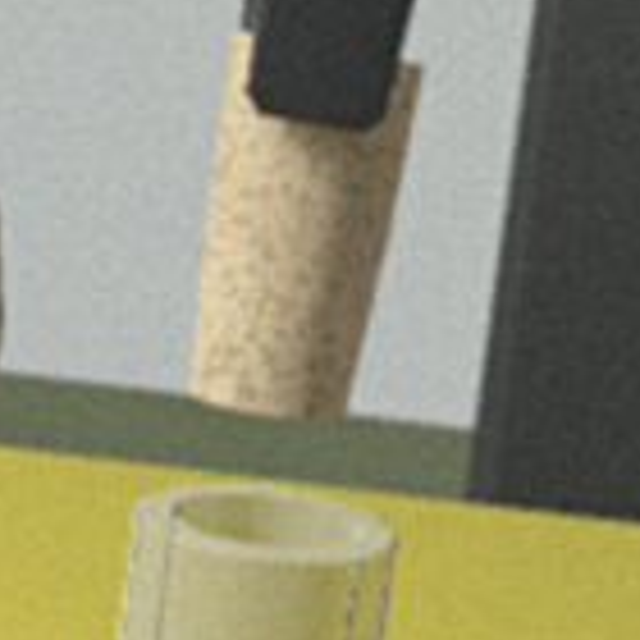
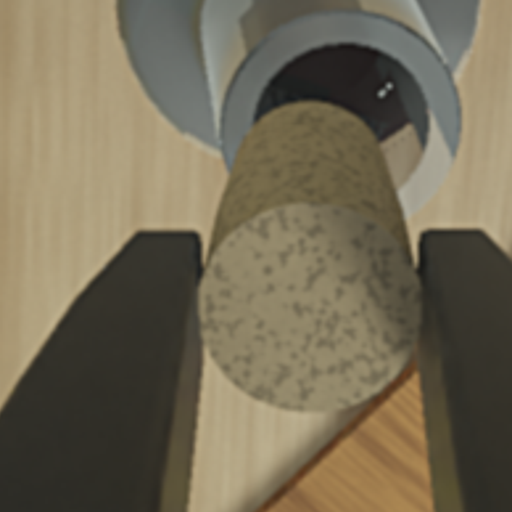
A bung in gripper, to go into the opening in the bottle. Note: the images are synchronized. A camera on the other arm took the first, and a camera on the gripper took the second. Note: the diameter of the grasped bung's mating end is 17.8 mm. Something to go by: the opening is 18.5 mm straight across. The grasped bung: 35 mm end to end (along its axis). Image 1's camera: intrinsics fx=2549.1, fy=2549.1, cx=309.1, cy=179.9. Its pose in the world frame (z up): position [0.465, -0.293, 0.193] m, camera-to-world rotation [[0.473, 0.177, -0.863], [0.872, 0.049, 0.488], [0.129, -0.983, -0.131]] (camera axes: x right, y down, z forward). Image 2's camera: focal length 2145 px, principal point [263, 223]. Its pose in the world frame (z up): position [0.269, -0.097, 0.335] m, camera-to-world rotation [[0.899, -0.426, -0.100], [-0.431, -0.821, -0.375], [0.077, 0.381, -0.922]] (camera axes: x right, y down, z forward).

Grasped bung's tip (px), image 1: [267, 405]
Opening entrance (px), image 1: [267, 519]
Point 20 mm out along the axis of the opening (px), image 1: [294, 315]
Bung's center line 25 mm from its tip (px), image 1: [311, 150]
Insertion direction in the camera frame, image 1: [-0.13, 0.98, 0.13]
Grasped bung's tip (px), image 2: [309, 176]
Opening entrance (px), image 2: [341, 128]
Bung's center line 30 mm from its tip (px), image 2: [310, 287]
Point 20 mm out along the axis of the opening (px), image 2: [364, 200]
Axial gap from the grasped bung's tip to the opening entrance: 10.2 mm
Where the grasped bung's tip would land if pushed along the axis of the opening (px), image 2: [300, 140]
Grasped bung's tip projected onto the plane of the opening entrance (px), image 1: [254, 506]

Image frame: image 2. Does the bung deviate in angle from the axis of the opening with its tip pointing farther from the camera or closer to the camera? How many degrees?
Farther, 4 degrees

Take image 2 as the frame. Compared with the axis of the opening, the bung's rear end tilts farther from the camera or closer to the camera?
Closer

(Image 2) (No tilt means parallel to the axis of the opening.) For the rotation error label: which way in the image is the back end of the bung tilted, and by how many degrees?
Left, 5°

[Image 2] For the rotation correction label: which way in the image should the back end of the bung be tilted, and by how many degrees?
Right, 5°

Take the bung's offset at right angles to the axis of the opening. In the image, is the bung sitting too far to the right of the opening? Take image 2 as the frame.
No

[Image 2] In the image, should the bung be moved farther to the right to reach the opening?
Yes
